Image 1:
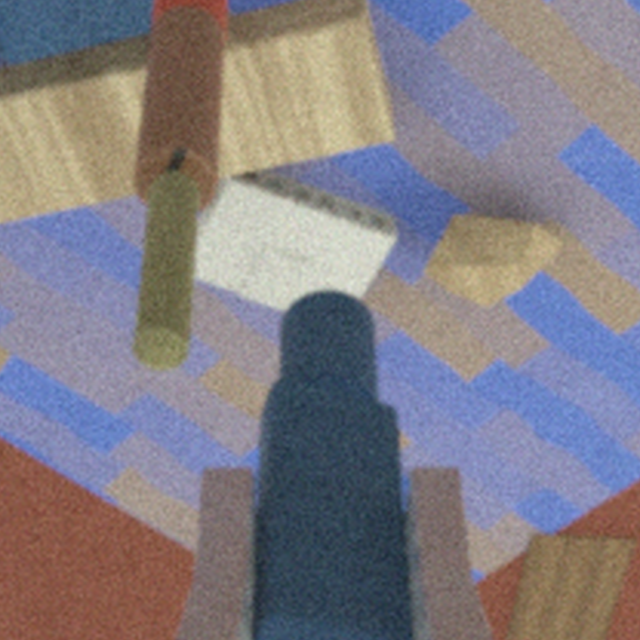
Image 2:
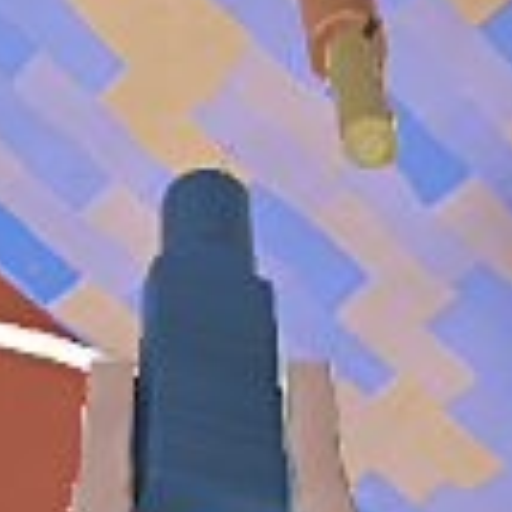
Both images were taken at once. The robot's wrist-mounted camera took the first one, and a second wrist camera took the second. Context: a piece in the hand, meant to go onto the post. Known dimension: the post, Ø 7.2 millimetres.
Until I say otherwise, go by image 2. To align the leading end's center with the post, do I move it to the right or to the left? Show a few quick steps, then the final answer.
Leading end at (206, 206), post at (372, 148)
Gap along the axis ≈ 2.4 mm
Pushed straight on, it lands at (206, 198)
Its miss has a component of 170.2 px to the left
Scale that way ≈ 7.82 px/mm
Offset = 170.2 / 7.82 = 21.8 mm
Final answer: Right

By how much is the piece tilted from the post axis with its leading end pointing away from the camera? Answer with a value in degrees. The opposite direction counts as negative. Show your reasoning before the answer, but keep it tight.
If it were straight, the piece would be seen about 25° from end-on
It's seen about 32° from end-on
Its back end leans 32 - 25 = 7° further from the camera, so its leading end points nearer to the camera
Final answer: -7

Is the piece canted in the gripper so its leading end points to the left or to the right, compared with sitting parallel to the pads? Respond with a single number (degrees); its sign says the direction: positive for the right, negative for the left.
0

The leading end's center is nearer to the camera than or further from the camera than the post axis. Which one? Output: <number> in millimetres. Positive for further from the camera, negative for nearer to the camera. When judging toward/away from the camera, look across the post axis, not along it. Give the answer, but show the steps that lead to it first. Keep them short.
Image 2: leading end at (206, 206), post at (372, 148)
Image 1: leading end at (327, 328), post at (160, 358)
Let g be the gap along the axis, d the offset away from image 2's camera, and s the offset to the right in image 2
s ≈ -21.8 mm
In image 2 it looks 1.8 mm out along the axis: 0.4 g + 0.91 d + 0.13 s = 1.8
In image 1 it looks -5.5 mm out along the axis: 0.67 g - 0.71 d + 0.19 s = -5.5
Solving: g = 2.3 mm, d = 4.1 mm
Final answer: +4.1
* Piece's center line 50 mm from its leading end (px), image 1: (332, 610)
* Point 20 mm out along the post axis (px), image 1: (150, 472)
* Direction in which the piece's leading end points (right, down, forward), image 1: [0.00, -0.59, 0.80]
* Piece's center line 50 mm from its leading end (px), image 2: (210, 474)
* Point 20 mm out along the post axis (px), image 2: (388, 216)
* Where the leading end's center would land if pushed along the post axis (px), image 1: (327, 315)
